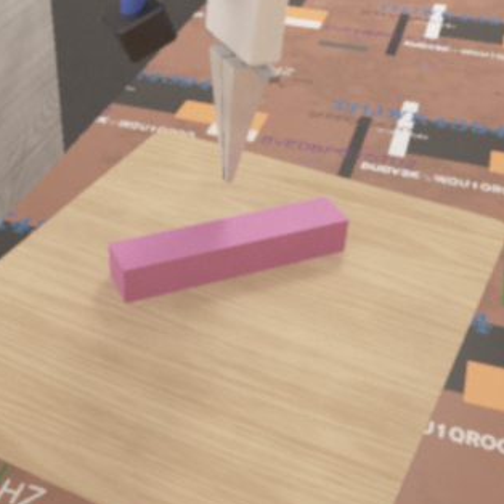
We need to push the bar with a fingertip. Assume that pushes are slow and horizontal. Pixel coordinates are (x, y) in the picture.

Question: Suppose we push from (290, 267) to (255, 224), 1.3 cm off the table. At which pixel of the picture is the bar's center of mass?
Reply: (230, 247)

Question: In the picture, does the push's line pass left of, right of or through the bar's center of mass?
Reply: Right of it

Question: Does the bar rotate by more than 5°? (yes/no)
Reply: yes
